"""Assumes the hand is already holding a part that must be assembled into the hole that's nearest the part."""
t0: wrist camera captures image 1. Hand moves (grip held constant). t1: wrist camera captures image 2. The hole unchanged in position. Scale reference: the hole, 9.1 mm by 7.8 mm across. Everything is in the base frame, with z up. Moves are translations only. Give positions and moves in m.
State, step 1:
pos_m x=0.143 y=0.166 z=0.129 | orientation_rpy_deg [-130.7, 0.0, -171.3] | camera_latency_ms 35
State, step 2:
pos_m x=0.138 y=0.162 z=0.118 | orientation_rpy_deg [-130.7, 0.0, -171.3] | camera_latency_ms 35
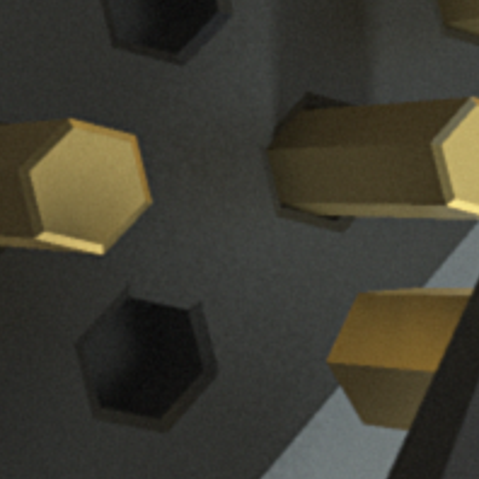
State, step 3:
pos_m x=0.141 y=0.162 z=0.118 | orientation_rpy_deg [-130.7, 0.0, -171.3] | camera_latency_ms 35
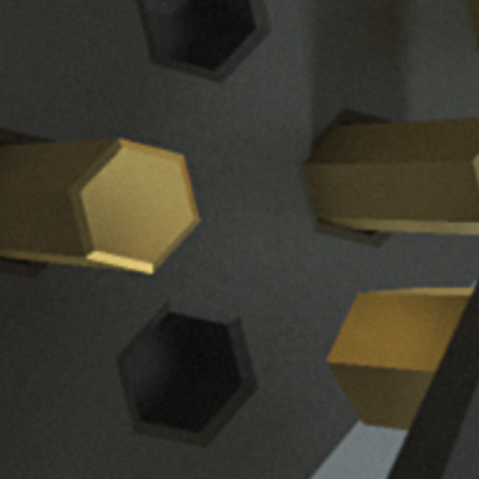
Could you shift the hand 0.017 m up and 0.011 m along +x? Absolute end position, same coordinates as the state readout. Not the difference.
x=0.152 y=0.162 z=0.135
